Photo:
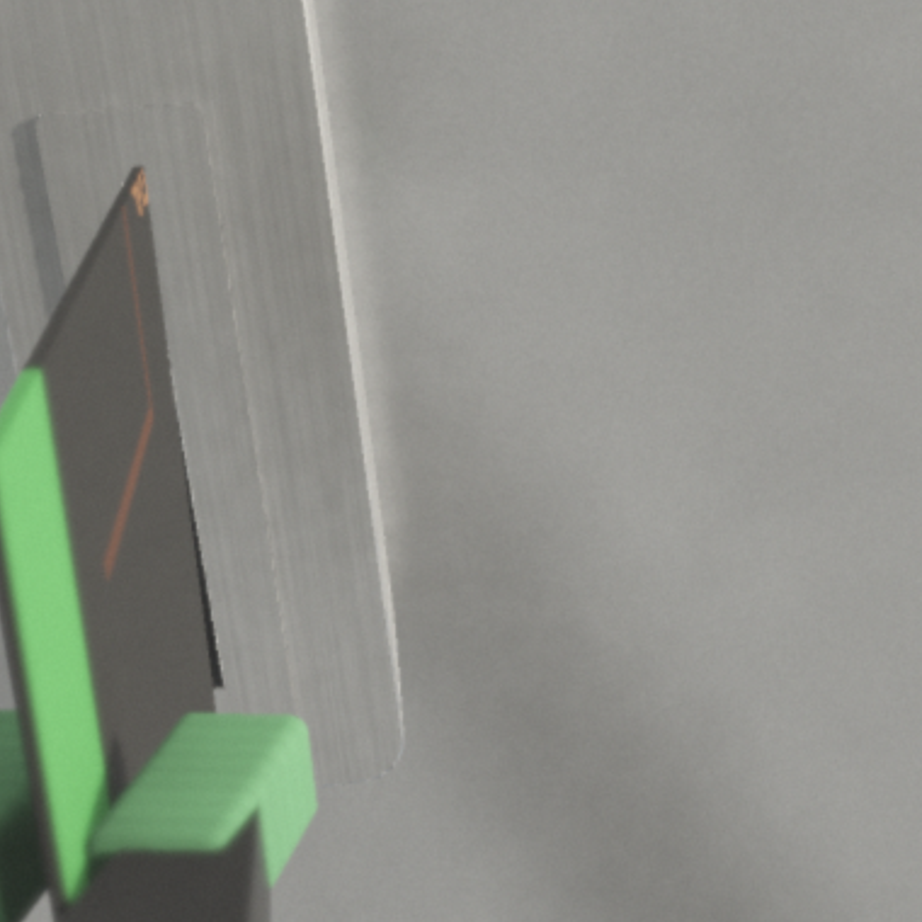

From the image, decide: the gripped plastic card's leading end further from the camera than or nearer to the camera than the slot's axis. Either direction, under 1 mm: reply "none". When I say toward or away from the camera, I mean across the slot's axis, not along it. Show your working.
Tip at (178, 461), slot at (176, 449)
Gap along the axis ≈ 20.4 mm
Pushed straight in, it lands at (192, 401)
Its miss has a component of 50.6 px nearer to the camera
Scale that way ≈ 9.33 px/mm
Offset = 50.6 / 9.33 = 5.4 mm
So: Nearer
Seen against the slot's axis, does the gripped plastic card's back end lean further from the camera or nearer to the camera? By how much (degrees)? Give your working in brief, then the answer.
Tip at (178, 461)
50 mm back along its center line: (130, 678)
If it were straight, that would be at (126, 679)
The difference has a component of 1.3 px nearer to the camera
At about 13.35 px/mm, that's 1.3 / 13.35 = 0.1 mm
Its back end leans asin(0.1 / 50) = 0° that way
So: 0 deg
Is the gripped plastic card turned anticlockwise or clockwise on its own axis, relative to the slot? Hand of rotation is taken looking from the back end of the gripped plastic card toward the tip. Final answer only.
Clockwise
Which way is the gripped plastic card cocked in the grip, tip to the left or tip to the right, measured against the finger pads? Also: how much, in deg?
16 deg left
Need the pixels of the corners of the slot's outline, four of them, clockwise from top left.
(125, 194), (139, 193), (222, 679), (209, 681)
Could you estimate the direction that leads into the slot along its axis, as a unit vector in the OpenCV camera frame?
[-0.25, -0.36, 0.90]
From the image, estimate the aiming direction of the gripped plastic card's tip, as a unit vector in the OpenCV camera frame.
[-0.25, -0.36, 0.90]
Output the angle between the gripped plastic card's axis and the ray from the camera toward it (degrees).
18
